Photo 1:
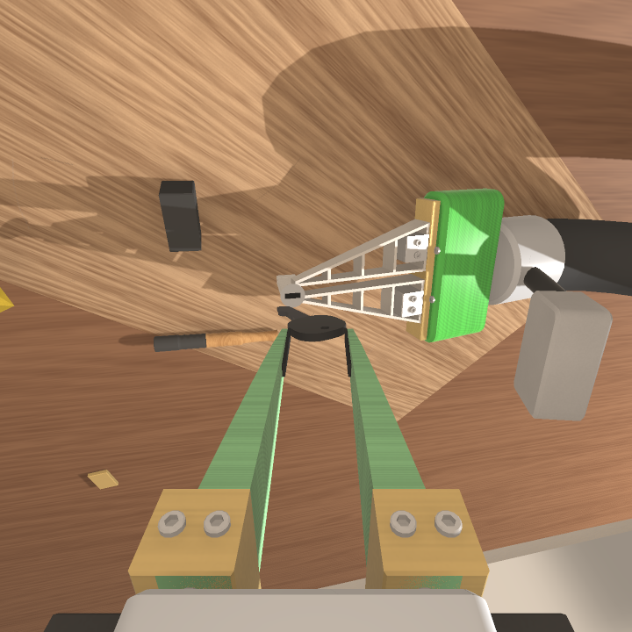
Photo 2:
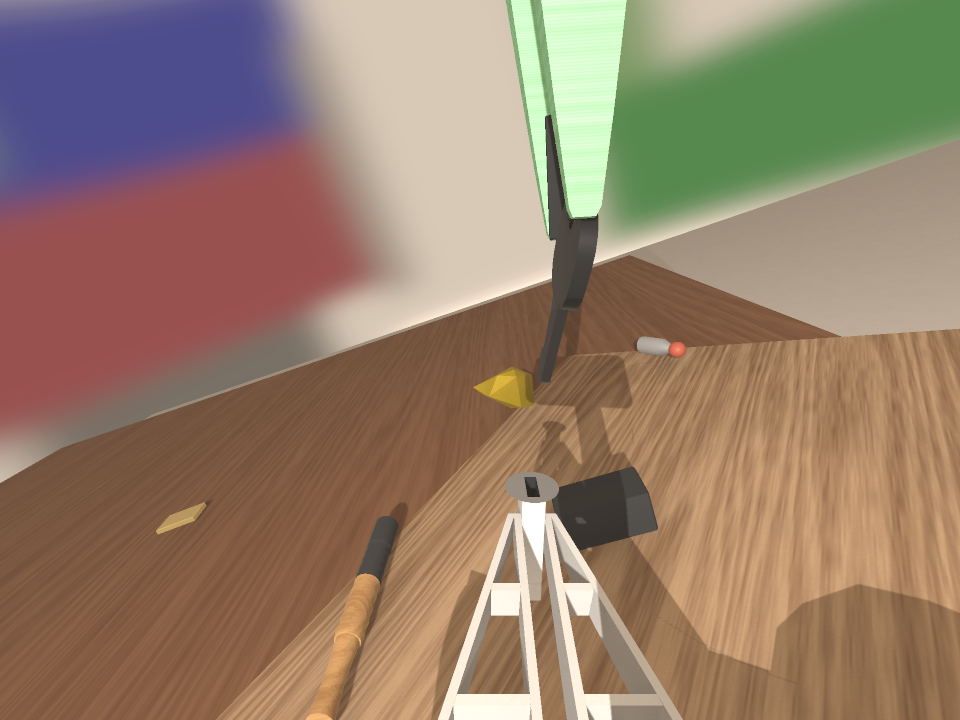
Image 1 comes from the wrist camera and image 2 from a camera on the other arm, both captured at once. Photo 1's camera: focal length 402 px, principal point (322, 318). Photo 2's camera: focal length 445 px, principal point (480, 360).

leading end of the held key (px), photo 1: (279, 308)
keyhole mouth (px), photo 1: (292, 295)
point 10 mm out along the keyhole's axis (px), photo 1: (295, 301)
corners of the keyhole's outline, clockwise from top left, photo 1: (284, 293), (300, 292), (300, 297), (284, 299)
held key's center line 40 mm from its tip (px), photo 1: (319, 328)
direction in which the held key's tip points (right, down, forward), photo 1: [-0.52, -0.24, 0.82]
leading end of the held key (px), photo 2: (541, 379)
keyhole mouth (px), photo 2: (531, 486)
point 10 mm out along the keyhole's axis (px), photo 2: (533, 453)
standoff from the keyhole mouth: 27.0 mm
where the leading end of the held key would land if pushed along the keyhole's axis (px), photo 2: (537, 465)
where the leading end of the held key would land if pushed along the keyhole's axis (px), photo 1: (274, 292)
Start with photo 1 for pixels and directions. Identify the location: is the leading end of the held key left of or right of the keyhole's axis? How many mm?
left, 9.3 mm
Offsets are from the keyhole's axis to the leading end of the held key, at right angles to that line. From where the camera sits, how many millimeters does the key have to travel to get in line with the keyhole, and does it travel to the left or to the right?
9.3 mm, to the right
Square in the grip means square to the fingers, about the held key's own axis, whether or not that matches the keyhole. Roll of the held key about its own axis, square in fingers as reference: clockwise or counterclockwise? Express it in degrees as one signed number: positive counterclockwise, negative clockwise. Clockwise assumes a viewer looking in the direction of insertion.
2.8
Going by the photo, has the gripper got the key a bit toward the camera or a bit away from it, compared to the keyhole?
A bit toward the camera, 5.7 mm.
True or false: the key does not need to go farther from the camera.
False
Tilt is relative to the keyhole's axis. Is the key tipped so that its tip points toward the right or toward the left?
Its tip points toward the left.
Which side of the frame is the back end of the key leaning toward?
Right
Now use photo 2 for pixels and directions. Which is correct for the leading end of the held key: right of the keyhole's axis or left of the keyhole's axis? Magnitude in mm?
right, 1.5 mm
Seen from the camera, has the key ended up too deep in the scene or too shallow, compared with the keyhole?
Too deep
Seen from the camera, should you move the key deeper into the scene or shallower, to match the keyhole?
Shallower
